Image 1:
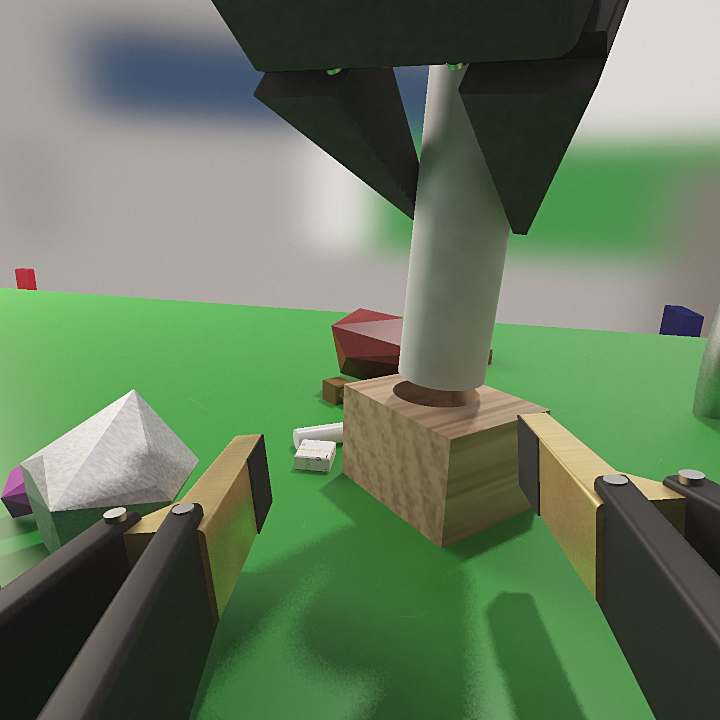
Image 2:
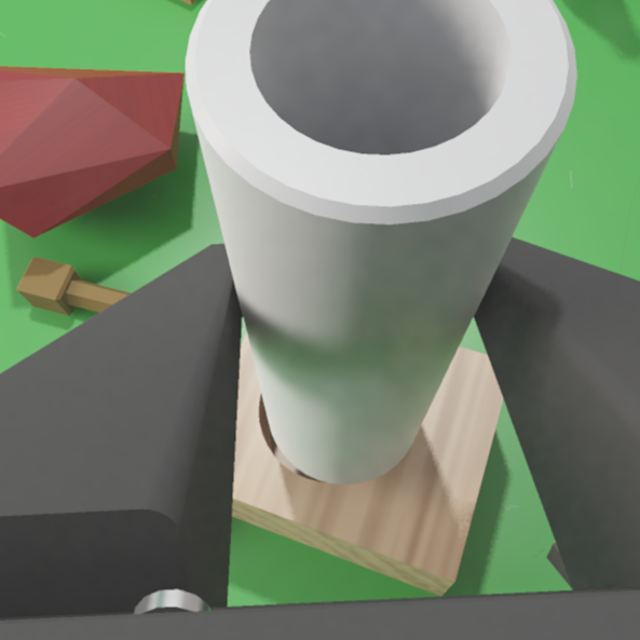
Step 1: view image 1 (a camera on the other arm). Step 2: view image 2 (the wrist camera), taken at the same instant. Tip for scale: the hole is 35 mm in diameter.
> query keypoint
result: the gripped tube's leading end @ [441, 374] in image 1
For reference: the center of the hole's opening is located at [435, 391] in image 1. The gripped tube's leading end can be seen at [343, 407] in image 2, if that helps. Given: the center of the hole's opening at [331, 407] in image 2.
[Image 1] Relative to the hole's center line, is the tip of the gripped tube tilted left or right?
left
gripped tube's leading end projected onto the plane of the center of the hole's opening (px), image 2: [345, 418]
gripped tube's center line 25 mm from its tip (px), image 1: [449, 312]
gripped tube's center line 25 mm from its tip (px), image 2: [346, 372]
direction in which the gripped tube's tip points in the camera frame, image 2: [0.04, 0.42, 0.90]

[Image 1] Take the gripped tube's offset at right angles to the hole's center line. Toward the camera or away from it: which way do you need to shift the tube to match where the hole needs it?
Away

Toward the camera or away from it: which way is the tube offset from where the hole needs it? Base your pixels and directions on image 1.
Toward

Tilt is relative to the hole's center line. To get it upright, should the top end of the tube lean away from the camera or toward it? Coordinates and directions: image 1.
away

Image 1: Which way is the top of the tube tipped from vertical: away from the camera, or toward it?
toward

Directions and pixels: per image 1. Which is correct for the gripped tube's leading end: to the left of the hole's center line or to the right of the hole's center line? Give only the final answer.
right
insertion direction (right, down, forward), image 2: [0.12, 0.45, 0.89]
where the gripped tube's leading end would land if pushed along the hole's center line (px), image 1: [439, 395]
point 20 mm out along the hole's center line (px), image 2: [325, 380]
